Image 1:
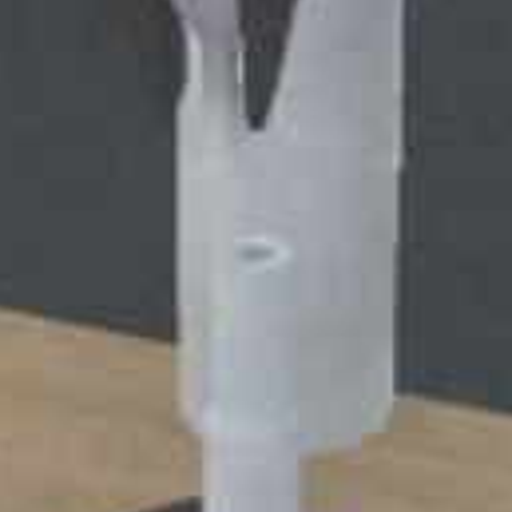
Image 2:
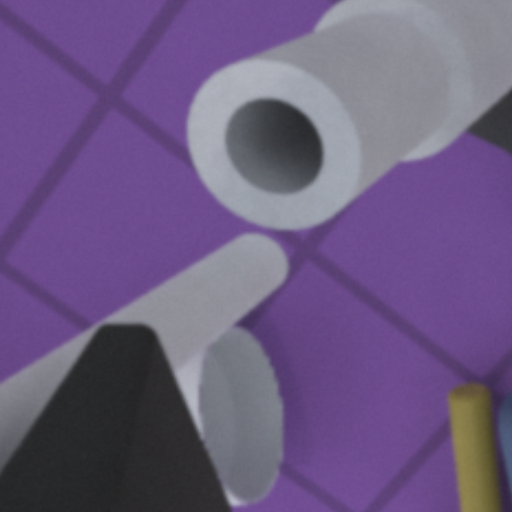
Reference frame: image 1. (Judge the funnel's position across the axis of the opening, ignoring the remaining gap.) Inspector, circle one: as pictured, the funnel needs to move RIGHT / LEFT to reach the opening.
Right

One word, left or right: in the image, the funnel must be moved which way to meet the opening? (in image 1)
right

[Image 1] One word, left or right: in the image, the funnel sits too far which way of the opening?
left

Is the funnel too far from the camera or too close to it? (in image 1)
Too close to the camera, by 9.0 mm.

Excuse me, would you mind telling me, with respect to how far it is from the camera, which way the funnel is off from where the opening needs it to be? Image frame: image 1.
Too near the camera

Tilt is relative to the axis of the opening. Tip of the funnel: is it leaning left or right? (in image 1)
Right.

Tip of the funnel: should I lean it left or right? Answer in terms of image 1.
Left.

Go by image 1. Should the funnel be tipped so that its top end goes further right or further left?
right
